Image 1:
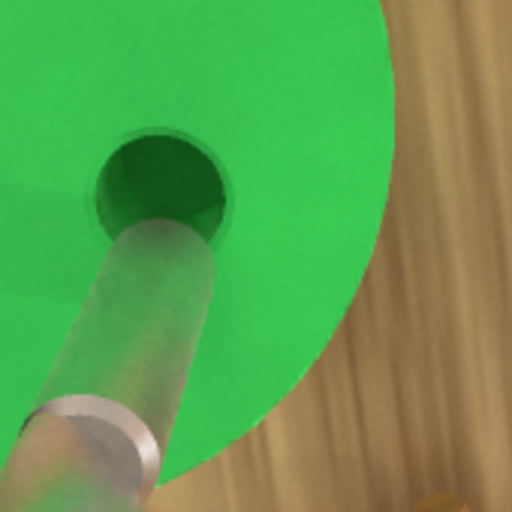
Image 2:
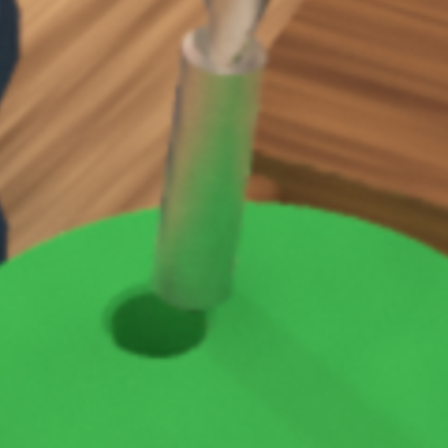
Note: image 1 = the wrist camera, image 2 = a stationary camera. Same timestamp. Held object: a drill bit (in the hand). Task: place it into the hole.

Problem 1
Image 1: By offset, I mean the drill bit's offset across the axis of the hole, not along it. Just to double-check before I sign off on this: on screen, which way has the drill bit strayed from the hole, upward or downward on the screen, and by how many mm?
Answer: Downward, 5.9 mm
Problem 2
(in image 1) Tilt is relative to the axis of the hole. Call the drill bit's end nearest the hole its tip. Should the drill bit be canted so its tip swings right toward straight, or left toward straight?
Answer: Left
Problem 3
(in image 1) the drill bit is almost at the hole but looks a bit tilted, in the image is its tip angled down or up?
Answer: its tip is angled up.
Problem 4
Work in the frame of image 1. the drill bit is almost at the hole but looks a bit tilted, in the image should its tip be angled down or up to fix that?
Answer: its tip should be angled down.
